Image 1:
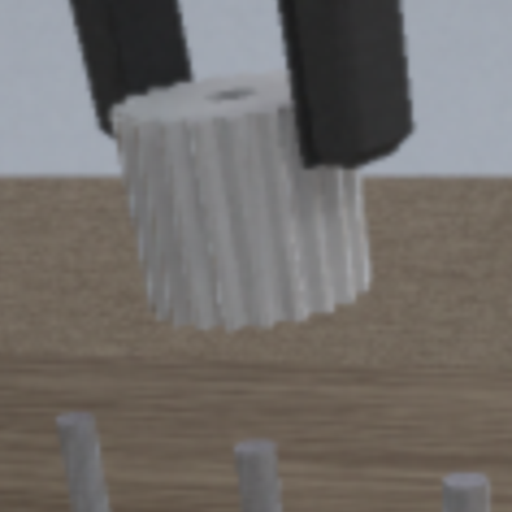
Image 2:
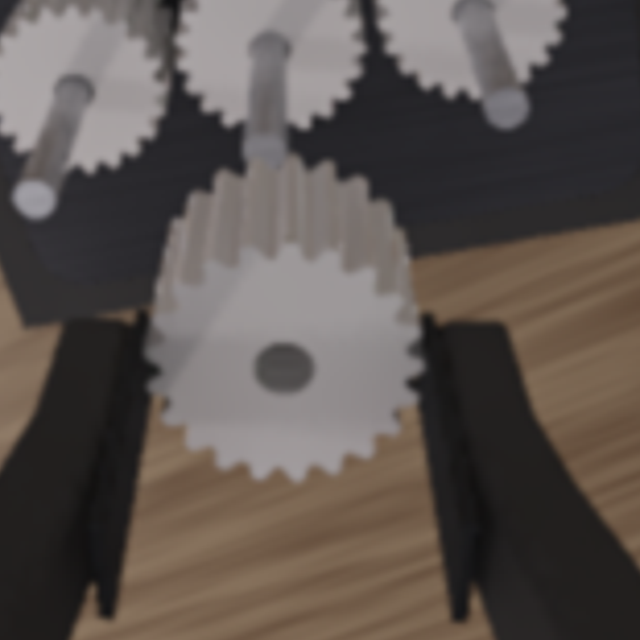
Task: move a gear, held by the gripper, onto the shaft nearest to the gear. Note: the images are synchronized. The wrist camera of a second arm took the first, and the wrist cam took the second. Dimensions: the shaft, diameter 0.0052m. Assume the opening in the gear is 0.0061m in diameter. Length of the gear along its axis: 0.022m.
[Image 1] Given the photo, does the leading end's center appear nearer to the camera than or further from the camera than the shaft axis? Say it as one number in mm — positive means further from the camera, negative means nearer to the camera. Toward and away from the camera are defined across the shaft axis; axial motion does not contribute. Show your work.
Image 1: leading end at (260, 292), shaft at (255, 446)
Image 2: leading end at (286, 267), shaft at (265, 152)
Let g be the gap along the axis, d the offset away from image 1's camera, and s the offset to the right in image 1
s ≈ 2.6 mm
In image 1 it looks 18.1 mm out along the axis: 0.95 g + 0.31 d = 18.1
In image 2 it looks 3.1 mm across the axis (right is positive): 0.78 d - 0.62 s = 3.1
Solving: g = 17.1 mm, d = 6.0 mm
=> 6.0
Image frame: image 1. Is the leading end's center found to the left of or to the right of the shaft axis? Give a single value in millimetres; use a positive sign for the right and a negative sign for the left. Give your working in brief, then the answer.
Leading end at (260, 292), shaft at (255, 446)
Gap along the axis ≈ 17.1 mm
Pushed straight on, it lands at (273, 430)
Its miss has a component of 19.9 px to the right
Scale that way ≈ 7.76 px/mm
Offset = 19.9 / 7.76 = 2.6 mm
=> 2.6
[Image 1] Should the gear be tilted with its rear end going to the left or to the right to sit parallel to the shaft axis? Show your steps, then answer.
Leading end at (260, 292)
20 mm back along its center line: (233, 111)
If it were straight, that would be at (243, 108)
The difference has a component of 10.9 px to the left
At about 8.74 px/mm, that's 10.9 / 8.74 = 1.2 mm
Its rear end leans asin(1.2 / 20) = 3° that way, so its leading end points to the right
=> right
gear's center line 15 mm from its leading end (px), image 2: (285, 334)
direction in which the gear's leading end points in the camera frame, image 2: [0.01, -0.52, 0.85]
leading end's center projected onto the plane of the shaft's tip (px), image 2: (287, 194)
